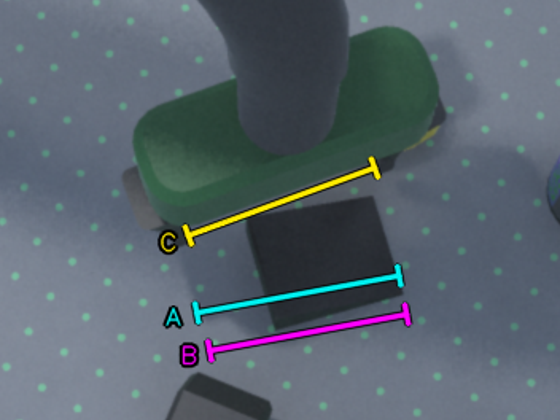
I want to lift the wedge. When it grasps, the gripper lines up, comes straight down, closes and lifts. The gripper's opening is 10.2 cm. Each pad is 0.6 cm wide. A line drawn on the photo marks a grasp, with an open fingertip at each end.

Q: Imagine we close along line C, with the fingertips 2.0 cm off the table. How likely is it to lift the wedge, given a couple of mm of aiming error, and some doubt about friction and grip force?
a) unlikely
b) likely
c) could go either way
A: a
